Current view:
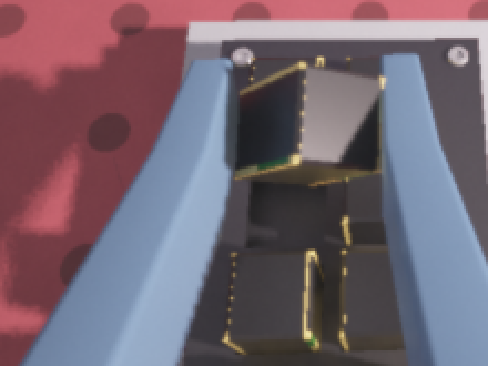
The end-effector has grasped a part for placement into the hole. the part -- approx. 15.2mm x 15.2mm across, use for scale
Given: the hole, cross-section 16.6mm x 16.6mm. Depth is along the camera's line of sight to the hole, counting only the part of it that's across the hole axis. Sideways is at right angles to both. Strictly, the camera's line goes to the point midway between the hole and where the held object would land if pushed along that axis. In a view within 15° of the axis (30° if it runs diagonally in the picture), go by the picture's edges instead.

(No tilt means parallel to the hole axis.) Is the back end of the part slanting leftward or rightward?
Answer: It slants rightward.

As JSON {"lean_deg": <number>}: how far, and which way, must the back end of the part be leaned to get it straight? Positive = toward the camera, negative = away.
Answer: {"lean_deg": -24.5}

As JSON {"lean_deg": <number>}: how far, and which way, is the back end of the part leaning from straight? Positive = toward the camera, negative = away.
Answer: {"lean_deg": 24.5}

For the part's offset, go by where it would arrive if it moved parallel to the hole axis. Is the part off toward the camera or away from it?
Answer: away

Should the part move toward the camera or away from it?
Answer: toward

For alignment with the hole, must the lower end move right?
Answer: No
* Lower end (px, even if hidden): (274, 139)
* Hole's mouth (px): (287, 207)
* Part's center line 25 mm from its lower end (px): (342, 117)
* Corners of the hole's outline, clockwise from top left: (251, 170), (327, 169), (324, 246), (244, 248)
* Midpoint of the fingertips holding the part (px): (309, 96)
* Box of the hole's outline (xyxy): [244, 169, 327, 248]
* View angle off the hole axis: 17.5°
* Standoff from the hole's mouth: 0.0321 m
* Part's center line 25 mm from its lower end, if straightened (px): (253, 79)
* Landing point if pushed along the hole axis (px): (294, 192)
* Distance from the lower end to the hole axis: 0.0034 m
